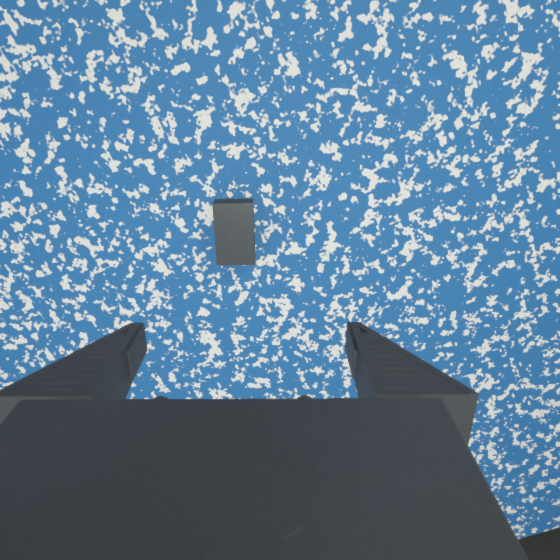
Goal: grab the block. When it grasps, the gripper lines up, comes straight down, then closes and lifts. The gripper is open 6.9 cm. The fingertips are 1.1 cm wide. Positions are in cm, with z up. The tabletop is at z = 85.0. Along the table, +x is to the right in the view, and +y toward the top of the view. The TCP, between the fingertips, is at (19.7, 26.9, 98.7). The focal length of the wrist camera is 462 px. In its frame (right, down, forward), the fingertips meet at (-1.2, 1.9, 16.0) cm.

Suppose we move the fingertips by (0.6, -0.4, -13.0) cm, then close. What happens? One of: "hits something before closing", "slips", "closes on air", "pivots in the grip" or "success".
success

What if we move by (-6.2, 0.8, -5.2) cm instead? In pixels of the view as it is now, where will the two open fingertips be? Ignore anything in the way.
(32, 260) and (189, 260)
